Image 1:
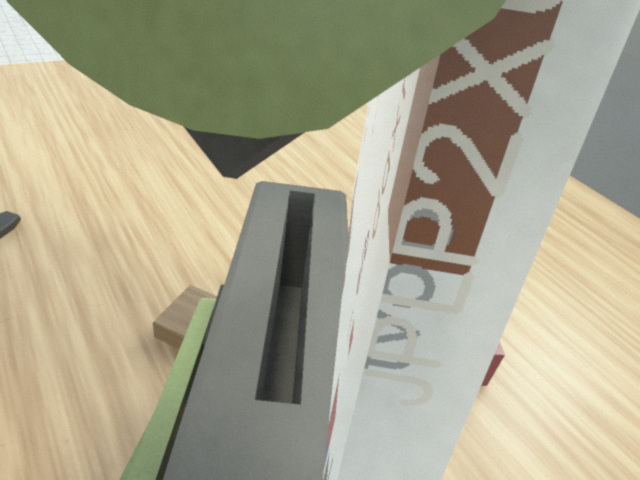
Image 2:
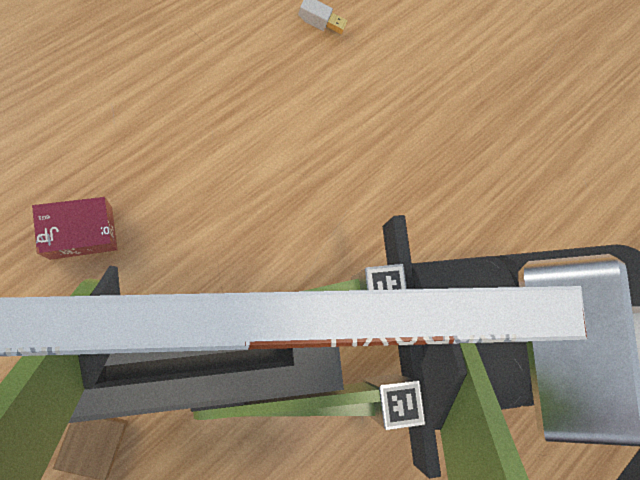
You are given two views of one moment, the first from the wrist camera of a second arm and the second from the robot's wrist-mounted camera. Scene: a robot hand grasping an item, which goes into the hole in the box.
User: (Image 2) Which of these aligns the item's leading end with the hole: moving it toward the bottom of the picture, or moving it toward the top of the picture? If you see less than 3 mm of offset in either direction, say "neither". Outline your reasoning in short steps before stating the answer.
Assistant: Leading end at (280, 326), hole at (184, 367)
Gap along the axis ≈ 21.0 mm
Pushed straight in, it lands at (280, 326)
Its miss has a component of 40.9 px toward the top of the picture
Scale that way ≈ 2.6 px/mm
Offset = 40.9 / 2.6 = 15.7 mm
So: Down
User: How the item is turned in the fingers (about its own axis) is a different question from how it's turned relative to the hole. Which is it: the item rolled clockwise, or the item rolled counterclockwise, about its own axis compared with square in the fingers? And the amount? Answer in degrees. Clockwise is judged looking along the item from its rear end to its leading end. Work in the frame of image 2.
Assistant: Counterclockwise, 9°
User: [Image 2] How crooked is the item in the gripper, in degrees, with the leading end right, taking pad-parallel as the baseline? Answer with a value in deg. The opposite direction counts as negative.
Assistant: 1
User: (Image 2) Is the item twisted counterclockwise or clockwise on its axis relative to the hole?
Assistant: Clockwise
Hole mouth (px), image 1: (293, 266)
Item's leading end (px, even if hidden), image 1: (363, 301)
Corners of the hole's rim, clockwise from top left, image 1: (289, 190), (314, 193), (301, 404), (254, 400)
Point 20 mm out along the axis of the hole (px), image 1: (302, 193)
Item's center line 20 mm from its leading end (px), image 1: (388, 189)
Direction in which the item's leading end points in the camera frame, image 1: [-0.13, 0.85, 0.51]
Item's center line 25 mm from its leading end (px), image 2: (279, 325)
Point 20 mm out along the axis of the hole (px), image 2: (173, 371)
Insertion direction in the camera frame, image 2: [-0.08, 0.18, 0.98]
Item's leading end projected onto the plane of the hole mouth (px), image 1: (343, 391)
